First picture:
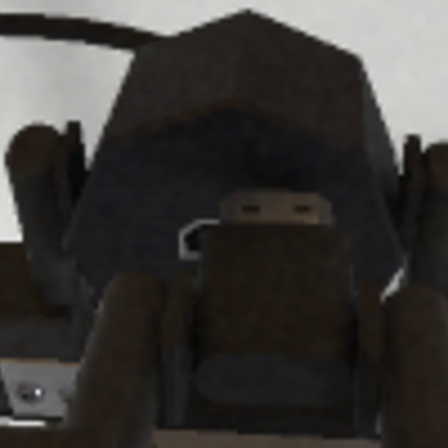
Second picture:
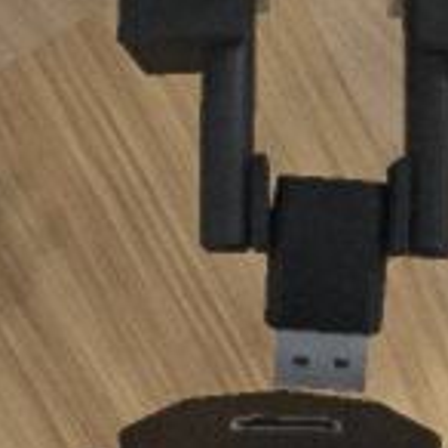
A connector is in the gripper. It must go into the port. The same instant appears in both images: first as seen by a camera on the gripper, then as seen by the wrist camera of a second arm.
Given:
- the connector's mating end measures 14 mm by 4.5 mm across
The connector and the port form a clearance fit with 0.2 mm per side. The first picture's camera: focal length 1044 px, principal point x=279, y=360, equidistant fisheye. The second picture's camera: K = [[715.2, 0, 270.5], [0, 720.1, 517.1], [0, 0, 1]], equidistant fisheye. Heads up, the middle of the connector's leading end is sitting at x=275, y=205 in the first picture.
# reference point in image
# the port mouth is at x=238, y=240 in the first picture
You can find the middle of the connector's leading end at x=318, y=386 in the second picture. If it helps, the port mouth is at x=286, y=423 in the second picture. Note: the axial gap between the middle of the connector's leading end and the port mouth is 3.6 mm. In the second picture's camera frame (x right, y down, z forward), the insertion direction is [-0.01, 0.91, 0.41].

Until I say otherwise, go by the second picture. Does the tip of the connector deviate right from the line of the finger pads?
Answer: No

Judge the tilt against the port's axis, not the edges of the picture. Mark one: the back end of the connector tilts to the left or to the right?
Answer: right

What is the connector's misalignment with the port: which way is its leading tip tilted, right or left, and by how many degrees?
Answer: Left, 2 degrees

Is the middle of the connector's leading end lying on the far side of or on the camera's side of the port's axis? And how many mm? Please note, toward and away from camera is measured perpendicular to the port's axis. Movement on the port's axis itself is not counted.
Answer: Far side, 8 mm

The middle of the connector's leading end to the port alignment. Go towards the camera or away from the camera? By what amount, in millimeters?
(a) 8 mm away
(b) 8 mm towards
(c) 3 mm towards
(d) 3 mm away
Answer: b

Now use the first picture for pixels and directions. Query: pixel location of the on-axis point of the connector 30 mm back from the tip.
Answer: x=274, y=367

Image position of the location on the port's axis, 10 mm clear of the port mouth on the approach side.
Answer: x=232, y=286

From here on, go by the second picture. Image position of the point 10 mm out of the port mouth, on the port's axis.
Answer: x=287, y=355

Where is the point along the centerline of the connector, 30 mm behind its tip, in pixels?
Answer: x=331, y=191

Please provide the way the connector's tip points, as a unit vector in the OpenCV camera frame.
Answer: [-0.05, 0.91, 0.42]

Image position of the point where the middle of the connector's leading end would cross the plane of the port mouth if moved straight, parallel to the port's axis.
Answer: x=318, y=408

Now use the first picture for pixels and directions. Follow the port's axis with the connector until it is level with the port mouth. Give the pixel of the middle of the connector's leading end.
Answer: x=277, y=189
